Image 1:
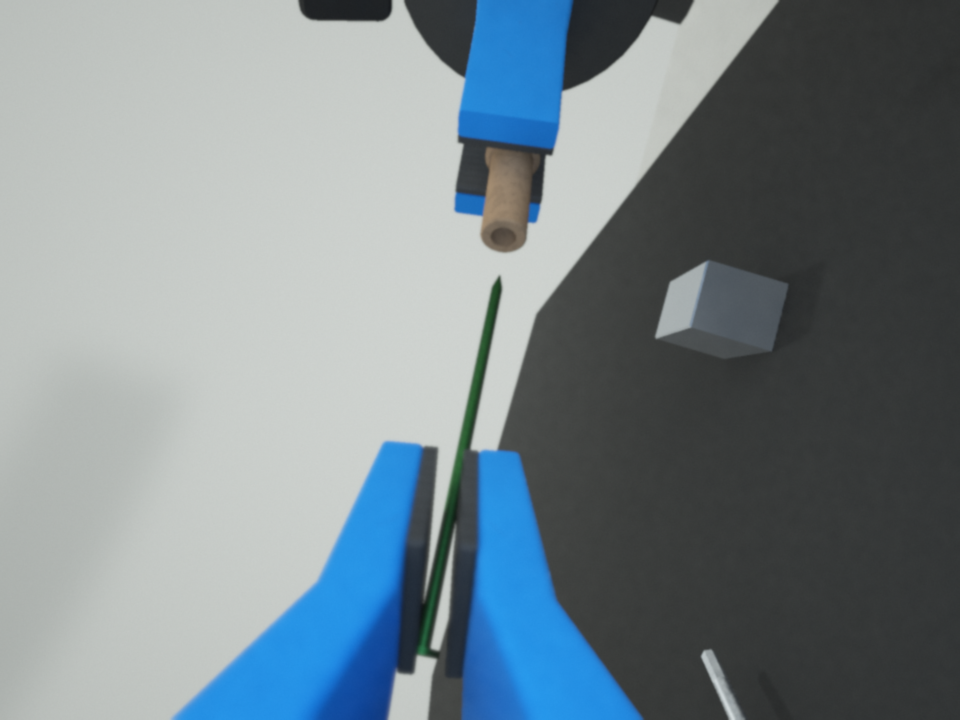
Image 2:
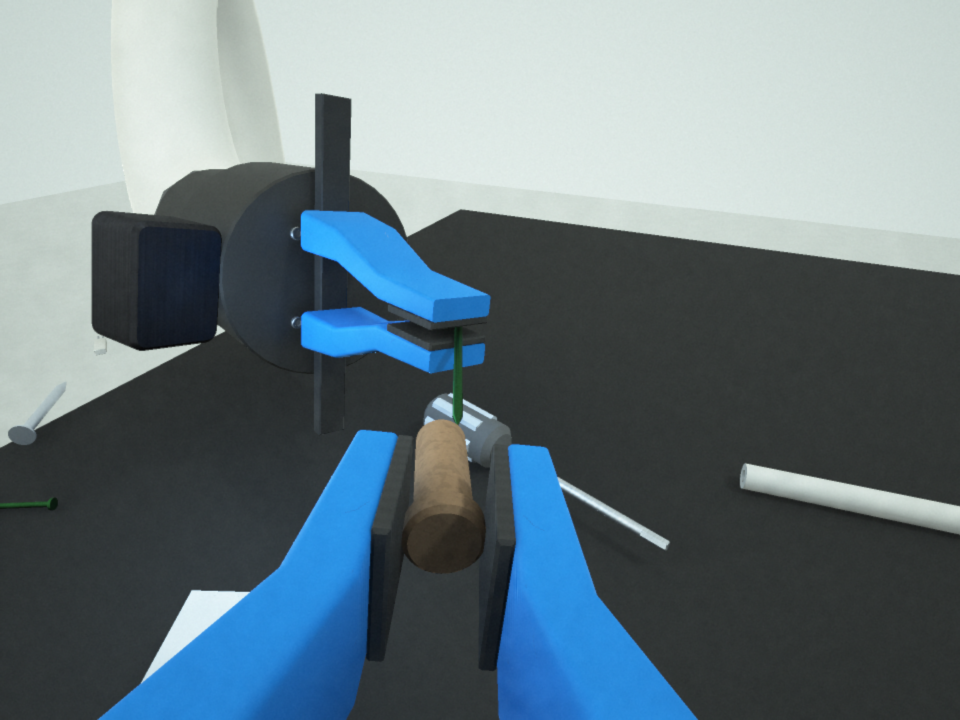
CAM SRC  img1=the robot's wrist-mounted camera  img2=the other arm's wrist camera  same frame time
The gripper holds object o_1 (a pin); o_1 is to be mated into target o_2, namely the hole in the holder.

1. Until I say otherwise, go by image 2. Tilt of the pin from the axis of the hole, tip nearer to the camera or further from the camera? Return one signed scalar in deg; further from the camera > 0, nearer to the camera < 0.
3

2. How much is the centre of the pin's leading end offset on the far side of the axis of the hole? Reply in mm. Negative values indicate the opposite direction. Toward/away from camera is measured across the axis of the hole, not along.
0.8

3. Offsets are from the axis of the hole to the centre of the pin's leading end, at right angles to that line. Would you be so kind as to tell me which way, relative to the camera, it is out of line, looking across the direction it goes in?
Away from the camera

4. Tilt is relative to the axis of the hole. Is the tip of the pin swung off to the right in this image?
No.

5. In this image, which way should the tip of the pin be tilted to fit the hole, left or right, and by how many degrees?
Right, 3 degrees

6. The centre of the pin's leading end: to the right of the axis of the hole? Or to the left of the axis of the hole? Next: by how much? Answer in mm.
Right, 3.6 mm

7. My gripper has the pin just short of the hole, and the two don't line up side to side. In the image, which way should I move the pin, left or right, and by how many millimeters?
Left, 3.6 mm
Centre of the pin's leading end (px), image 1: (499, 275)
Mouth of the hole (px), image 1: (503, 237)
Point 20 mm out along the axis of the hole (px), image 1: (494, 313)
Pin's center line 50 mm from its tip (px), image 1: (449, 518)
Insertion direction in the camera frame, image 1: [0.11, -0.83, 0.55]
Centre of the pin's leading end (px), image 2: (457, 425)
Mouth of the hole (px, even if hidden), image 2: (440, 440)
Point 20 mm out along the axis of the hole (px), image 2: (439, 396)
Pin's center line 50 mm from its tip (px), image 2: (458, 333)
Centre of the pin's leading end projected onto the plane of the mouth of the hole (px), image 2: (459, 442)
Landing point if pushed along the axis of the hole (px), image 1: (502, 250)

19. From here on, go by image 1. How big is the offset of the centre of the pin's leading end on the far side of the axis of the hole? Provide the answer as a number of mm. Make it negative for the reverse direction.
3.6

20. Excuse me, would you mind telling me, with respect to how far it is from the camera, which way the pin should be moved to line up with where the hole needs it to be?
Nearer the camera
